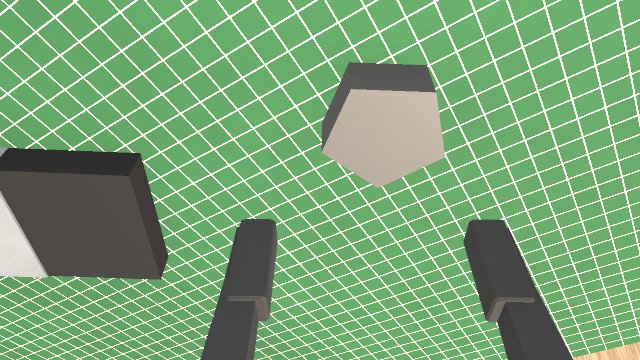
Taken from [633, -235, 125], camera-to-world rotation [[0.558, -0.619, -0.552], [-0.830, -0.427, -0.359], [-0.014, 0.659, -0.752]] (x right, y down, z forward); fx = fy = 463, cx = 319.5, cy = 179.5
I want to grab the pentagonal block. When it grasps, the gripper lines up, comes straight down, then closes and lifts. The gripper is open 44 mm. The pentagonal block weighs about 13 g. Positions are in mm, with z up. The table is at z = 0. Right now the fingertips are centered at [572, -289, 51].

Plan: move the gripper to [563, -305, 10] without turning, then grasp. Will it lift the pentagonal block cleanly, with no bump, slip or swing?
No.

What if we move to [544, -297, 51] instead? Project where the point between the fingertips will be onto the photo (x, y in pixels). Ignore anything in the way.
[331, 299]

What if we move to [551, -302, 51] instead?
[359, 294]

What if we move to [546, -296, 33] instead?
[331, 243]

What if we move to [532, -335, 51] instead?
[408, 357]
